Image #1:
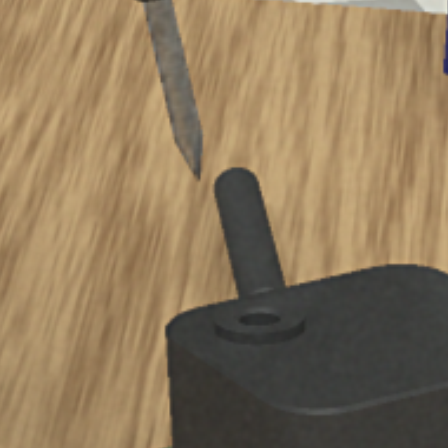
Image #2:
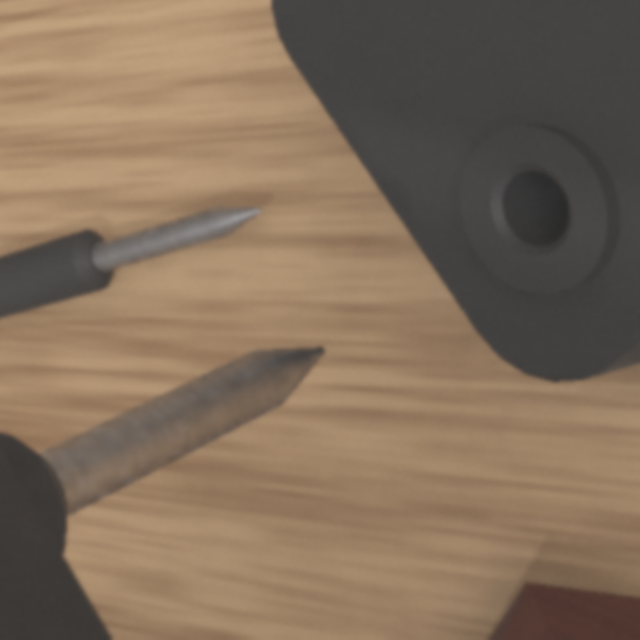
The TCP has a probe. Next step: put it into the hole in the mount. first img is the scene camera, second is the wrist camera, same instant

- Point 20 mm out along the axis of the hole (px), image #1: (253, 209)
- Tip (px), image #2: (321, 350)
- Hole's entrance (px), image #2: (530, 209)
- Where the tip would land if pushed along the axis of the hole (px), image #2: (476, 314)
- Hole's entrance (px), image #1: (258, 316)
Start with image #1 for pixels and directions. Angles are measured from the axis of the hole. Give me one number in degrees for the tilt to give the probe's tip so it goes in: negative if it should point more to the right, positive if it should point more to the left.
+9.3°
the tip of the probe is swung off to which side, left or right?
right
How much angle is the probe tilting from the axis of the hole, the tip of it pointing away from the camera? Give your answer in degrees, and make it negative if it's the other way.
-0.3
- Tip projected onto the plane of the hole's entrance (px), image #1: (205, 299)
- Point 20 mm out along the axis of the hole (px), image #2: (396, 232)
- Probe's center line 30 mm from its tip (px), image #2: (82, 470)
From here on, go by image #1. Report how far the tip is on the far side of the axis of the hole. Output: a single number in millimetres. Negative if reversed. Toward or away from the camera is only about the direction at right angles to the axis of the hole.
+9.0
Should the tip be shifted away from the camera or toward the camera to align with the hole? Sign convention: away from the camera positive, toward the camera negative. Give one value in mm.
-9.0
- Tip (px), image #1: (198, 179)
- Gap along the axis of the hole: 22.8 mm
